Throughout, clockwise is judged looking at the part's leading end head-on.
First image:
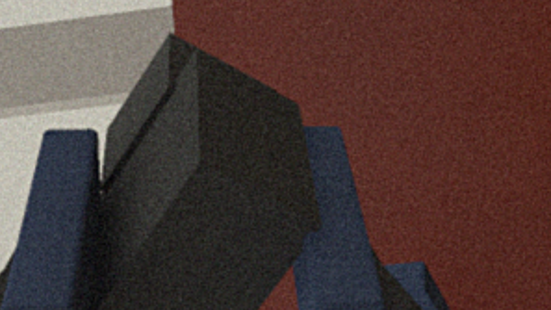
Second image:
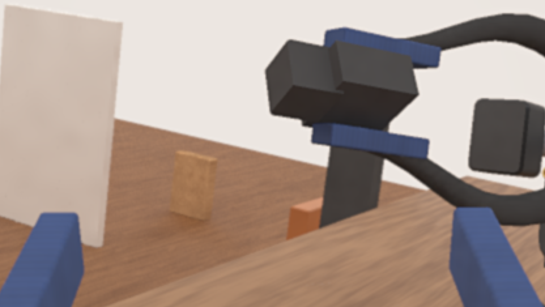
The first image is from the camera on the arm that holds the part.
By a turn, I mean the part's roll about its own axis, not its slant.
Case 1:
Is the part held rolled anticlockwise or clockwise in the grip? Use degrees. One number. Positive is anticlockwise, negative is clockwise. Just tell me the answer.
32
